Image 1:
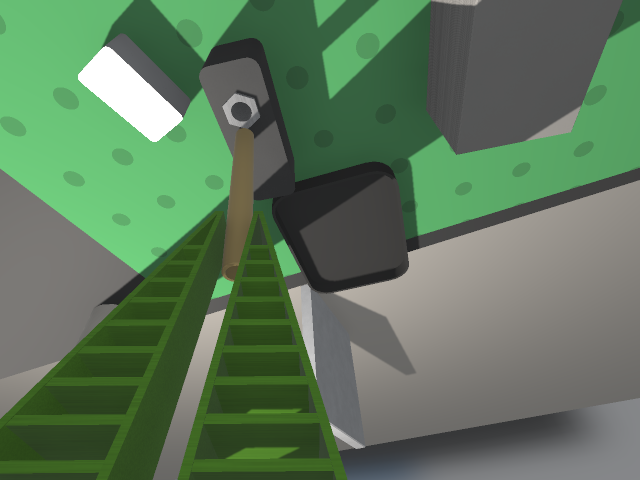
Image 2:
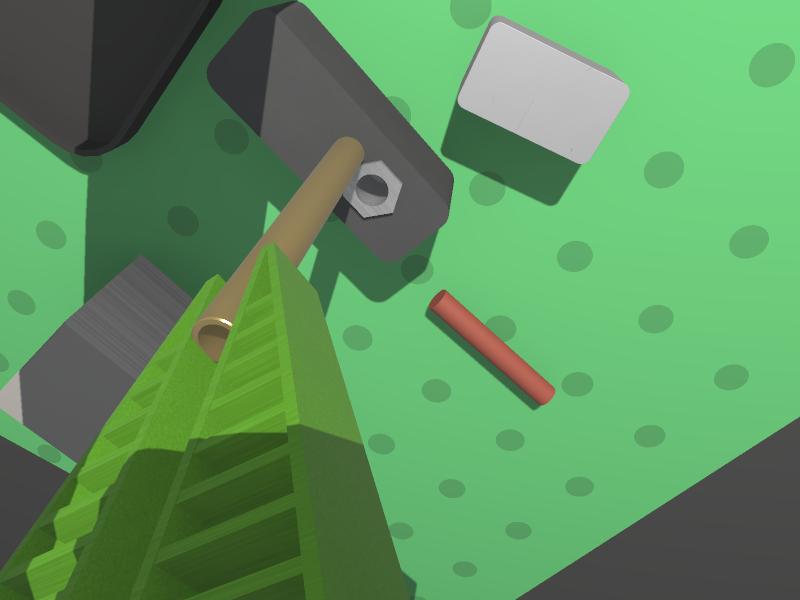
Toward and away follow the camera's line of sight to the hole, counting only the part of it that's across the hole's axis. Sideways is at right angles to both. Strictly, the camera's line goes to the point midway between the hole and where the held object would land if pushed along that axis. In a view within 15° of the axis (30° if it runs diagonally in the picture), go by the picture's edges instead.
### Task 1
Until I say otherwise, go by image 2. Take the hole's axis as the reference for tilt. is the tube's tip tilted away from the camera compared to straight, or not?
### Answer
no
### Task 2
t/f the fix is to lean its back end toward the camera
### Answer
true
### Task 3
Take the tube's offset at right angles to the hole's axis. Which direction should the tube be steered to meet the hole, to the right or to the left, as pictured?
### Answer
It should be steered to the right.
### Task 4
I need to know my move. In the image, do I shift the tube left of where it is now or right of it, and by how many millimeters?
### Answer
Right of it, 13.2 mm
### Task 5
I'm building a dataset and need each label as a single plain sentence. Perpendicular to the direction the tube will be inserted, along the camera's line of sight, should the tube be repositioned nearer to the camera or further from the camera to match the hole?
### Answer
It should be repositioned further from the camera.
